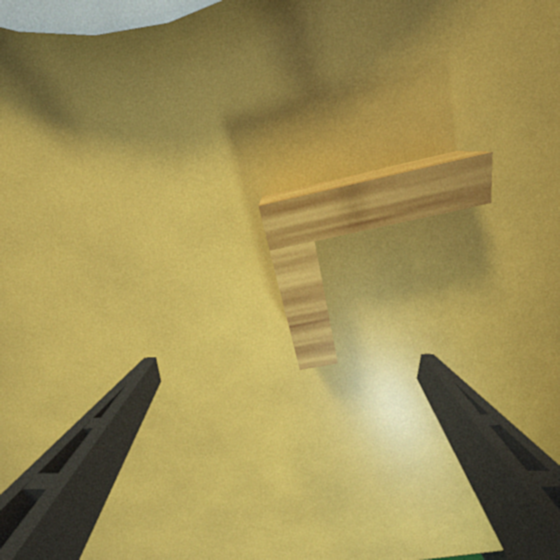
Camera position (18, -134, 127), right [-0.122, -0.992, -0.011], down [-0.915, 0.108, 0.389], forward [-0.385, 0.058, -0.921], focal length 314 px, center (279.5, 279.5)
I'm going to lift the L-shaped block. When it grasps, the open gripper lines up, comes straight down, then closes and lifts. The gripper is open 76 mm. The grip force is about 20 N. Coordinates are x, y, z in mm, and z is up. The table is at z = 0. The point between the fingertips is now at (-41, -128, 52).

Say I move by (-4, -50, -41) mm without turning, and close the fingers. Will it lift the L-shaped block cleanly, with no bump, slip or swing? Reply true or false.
false

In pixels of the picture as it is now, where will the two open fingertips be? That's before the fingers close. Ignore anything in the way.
(317, 302) and (504, 299)

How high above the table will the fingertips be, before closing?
11 mm

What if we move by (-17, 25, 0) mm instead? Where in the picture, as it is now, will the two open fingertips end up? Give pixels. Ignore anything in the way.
(98, 419) and (336, 417)

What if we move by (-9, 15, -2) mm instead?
(121, 391) and (363, 389)

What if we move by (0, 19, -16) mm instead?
(122, 345) and (343, 342)
